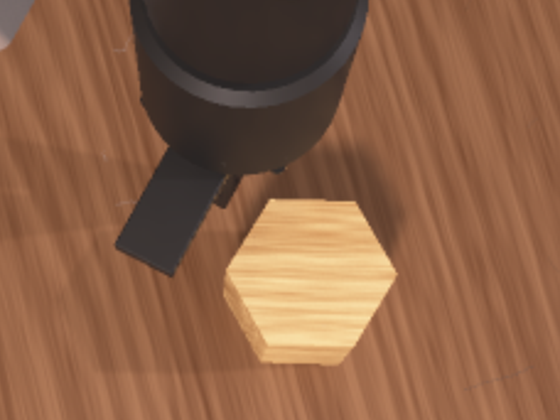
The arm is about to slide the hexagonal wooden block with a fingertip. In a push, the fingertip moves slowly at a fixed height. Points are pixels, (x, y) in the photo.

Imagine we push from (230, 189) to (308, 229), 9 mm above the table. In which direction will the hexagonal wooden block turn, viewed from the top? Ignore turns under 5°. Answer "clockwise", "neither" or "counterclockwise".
clockwise

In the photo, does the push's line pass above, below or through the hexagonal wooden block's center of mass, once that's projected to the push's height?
Above it

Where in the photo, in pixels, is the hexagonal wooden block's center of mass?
(305, 285)
